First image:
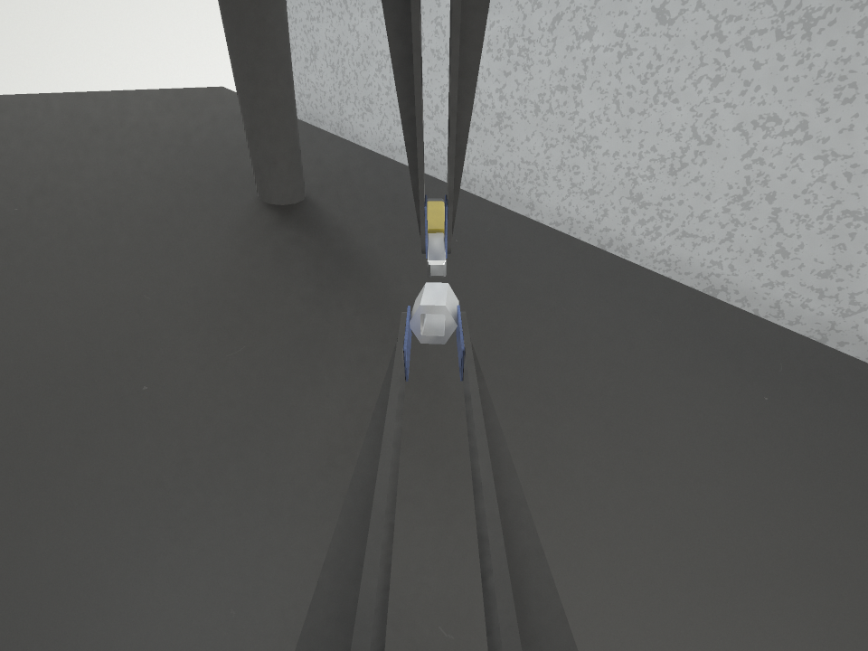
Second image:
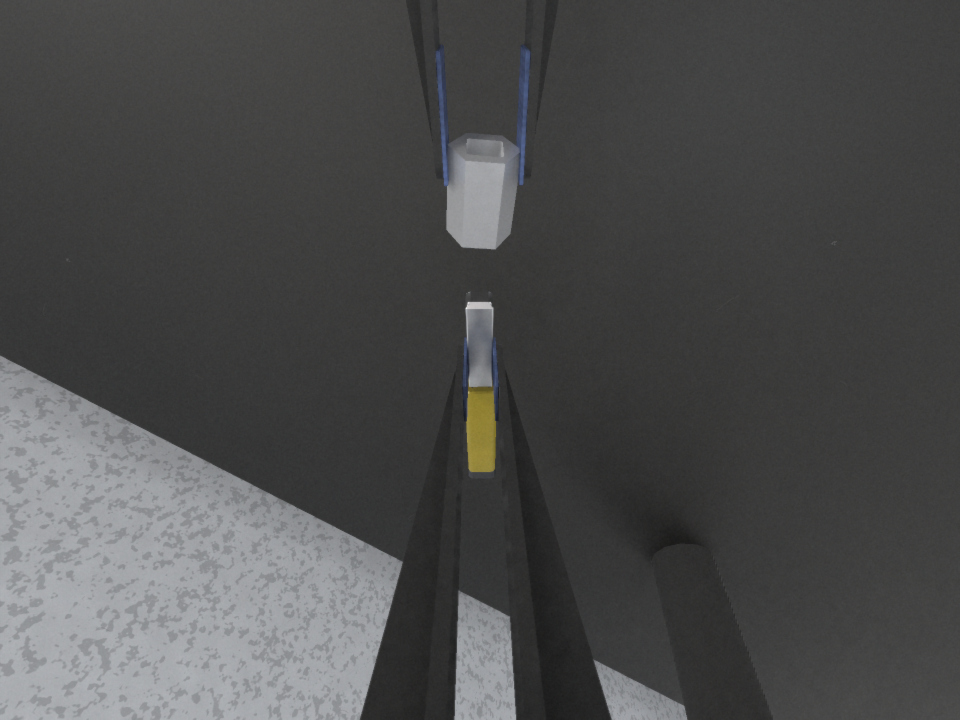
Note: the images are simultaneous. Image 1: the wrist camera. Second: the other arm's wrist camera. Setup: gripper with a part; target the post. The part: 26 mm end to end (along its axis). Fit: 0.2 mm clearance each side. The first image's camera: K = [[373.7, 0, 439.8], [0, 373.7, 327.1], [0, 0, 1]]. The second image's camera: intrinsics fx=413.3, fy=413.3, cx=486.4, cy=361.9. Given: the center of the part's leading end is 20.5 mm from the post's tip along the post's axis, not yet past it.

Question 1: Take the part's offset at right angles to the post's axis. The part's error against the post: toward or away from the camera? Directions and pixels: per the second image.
Away

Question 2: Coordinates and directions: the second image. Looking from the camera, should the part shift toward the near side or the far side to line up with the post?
Near side

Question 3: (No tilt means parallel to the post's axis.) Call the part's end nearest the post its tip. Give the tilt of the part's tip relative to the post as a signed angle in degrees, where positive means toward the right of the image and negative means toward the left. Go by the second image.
-5°

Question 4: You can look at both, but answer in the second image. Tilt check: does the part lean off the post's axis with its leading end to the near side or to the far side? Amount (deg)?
Far side, 8°

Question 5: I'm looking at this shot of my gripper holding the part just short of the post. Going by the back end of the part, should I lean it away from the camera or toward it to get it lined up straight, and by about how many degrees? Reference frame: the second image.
Away from the camera, 8°

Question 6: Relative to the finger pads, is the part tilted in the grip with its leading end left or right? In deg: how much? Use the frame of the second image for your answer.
Left, 5°
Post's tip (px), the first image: [436, 270]
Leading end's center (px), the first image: [437, 300]
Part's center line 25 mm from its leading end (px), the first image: [432, 324]
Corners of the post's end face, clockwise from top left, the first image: [428, 263], [444, 263], [444, 277], [429, 277]
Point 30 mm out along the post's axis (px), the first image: [437, 301]
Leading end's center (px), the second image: [478, 232]
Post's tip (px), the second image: [479, 296]
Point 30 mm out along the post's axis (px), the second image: [478, 209]
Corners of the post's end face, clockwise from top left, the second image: [468, 290], [490, 290], [491, 303], [467, 303]
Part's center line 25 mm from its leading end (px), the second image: [484, 151]
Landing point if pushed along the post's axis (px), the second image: [479, 288]
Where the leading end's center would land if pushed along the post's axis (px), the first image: [436, 279]
